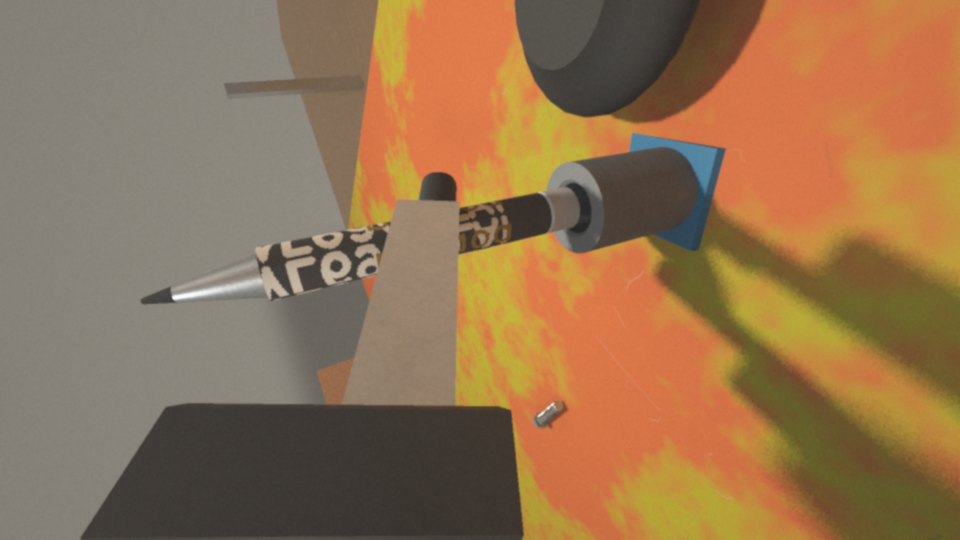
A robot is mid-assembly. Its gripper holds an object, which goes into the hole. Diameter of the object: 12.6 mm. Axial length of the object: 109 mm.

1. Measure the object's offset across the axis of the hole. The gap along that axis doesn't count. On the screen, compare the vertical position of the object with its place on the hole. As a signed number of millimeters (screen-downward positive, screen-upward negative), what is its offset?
-0.7 mm
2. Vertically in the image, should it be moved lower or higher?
Lower
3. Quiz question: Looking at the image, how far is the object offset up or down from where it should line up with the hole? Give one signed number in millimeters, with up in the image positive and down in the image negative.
+0.7 mm
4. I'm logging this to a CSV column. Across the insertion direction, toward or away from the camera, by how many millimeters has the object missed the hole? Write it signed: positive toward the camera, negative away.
-1.0
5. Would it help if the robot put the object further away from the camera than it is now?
No
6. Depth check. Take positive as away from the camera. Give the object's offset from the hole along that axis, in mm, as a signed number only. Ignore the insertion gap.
+1.0
